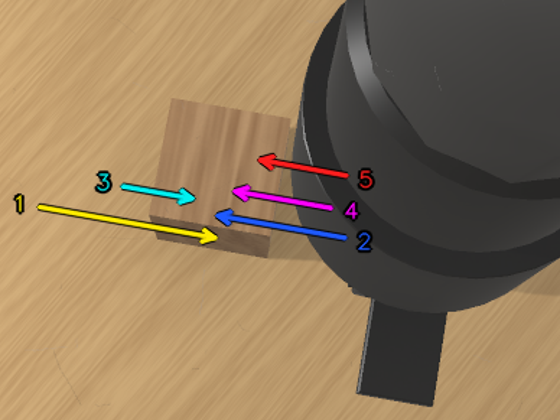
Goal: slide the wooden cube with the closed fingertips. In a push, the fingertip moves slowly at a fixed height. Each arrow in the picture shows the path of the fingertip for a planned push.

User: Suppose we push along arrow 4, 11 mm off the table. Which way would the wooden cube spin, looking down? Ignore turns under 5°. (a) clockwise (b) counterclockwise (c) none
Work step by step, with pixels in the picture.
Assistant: The push goes from (330, 208) to (235, 191).
In the picture, it goes mostly left.
The center of mass is at (221, 181). Projected to the push's height, it's at (221, 188).
The push's line passes through the center of mass.
Pushing left, through the center of mass, slides it with almost no turn.
Answer: c
